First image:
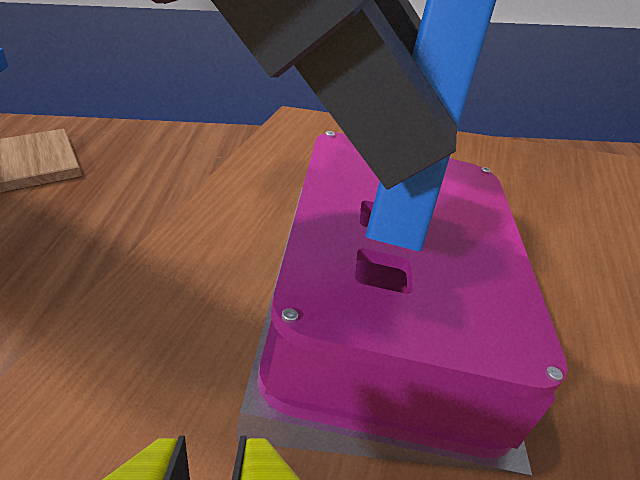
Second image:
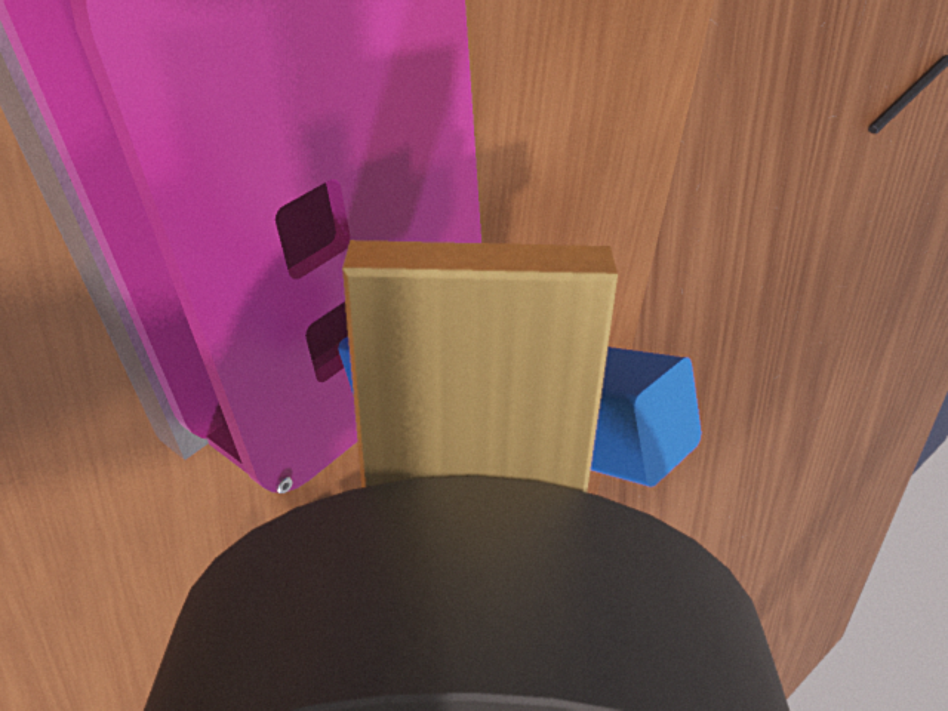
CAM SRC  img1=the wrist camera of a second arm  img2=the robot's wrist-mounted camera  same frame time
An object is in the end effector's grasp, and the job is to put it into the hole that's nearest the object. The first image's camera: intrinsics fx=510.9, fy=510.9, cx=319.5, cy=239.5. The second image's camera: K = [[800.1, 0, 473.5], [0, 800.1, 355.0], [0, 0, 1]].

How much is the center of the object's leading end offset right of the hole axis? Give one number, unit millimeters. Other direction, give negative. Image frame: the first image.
-0.5
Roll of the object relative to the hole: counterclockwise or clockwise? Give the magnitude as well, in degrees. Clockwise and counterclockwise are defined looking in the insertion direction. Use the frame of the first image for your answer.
Clockwise, 7°
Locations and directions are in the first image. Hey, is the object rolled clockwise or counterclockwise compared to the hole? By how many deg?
Clockwise, 7°
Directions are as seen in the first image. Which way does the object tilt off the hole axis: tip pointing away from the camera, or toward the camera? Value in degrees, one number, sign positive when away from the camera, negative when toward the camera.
-19
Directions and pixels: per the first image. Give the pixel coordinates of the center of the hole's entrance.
[384, 270]
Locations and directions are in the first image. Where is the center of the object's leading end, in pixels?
[394, 237]
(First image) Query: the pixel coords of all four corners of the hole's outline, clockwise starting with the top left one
[357, 247], [410, 259], [413, 295], [354, 282]
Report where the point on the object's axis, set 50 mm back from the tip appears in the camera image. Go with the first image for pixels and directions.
[443, 58]
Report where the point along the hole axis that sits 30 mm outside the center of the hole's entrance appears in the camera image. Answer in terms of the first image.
[414, 186]
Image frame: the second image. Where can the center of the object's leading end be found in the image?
[375, 360]
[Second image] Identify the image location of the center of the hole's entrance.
[339, 338]
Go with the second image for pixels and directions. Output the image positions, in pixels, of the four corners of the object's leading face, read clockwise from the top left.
[336, 342], [392, 313], [410, 377], [357, 409]
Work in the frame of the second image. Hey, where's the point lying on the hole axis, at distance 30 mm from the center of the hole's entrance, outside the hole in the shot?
[434, 392]
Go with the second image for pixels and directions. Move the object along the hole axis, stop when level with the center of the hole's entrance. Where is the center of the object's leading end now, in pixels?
[338, 339]
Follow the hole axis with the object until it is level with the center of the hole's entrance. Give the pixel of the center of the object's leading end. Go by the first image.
[382, 269]
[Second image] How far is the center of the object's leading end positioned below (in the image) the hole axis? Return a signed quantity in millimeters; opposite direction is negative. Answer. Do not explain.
+0.4
